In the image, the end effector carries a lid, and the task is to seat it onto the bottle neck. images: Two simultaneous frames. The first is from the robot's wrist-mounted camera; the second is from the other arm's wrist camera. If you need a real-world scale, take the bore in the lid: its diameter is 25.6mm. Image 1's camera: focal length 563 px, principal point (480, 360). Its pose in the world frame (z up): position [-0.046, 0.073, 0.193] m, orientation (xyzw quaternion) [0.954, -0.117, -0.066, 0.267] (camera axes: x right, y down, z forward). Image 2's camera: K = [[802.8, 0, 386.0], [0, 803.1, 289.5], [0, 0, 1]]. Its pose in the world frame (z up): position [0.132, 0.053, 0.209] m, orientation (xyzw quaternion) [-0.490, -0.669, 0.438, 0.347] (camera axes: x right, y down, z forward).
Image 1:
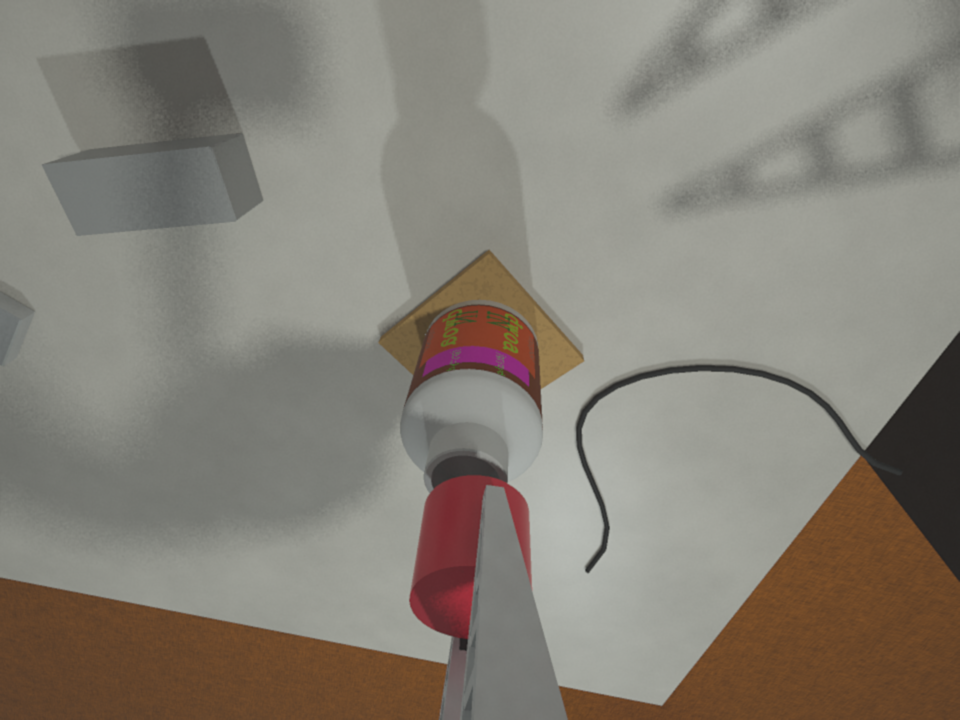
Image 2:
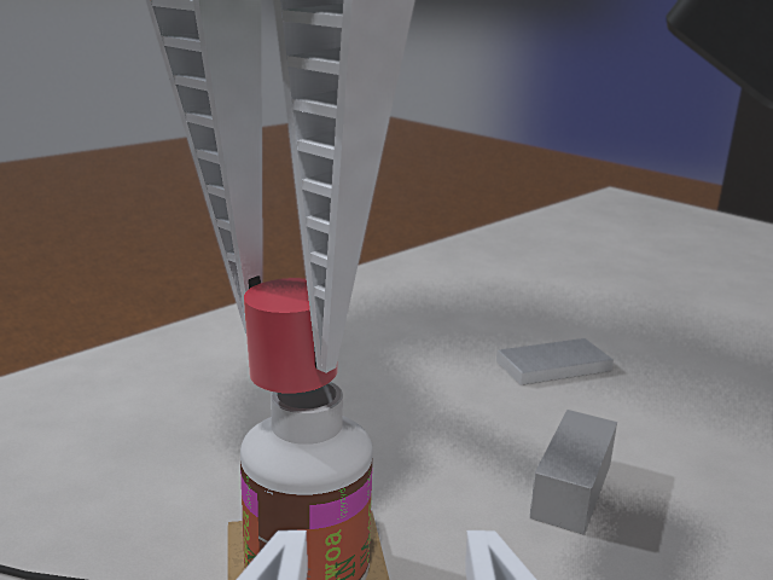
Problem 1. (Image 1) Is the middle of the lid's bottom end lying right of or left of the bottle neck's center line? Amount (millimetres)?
4.0 mm right
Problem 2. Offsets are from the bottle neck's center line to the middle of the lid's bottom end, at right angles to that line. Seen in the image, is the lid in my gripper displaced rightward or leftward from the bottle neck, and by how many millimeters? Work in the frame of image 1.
Rightward, 4.0 mm
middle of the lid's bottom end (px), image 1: (476, 512)
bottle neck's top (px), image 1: (465, 481)
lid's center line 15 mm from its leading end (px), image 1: (473, 559)
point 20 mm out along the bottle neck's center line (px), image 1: (458, 538)
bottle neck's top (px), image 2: (306, 393)
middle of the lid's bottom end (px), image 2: (294, 372)
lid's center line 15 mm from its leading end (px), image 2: (291, 330)
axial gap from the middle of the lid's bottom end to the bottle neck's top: 8.9 mm
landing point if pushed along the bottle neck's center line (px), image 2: (294, 396)
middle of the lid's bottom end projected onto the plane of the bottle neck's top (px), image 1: (478, 488)
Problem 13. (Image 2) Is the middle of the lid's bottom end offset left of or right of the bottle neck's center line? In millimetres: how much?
4.2 mm left
